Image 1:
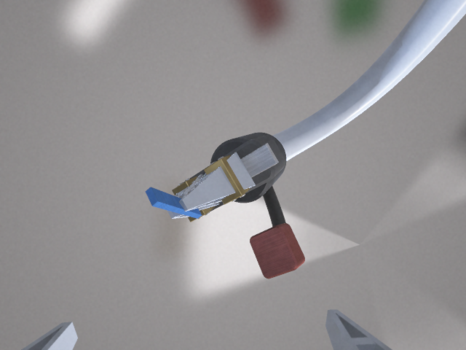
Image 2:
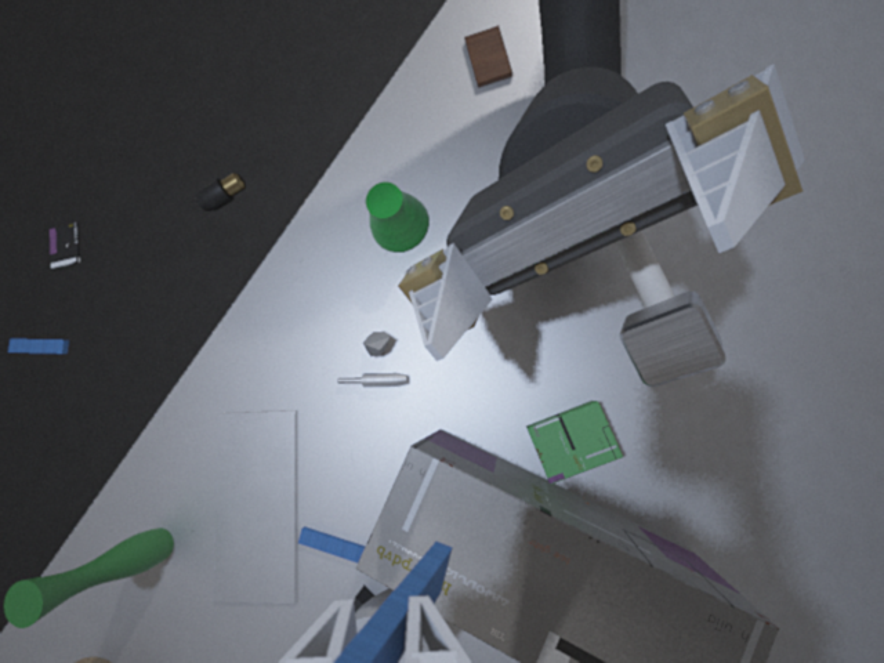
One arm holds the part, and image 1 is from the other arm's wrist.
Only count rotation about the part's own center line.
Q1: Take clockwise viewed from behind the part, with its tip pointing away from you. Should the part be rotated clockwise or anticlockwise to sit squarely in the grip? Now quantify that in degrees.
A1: anticlockwise, 17.5 degrees
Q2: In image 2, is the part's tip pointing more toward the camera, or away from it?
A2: away
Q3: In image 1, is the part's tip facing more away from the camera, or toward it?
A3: toward
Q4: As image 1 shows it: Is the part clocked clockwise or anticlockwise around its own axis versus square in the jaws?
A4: anticlockwise
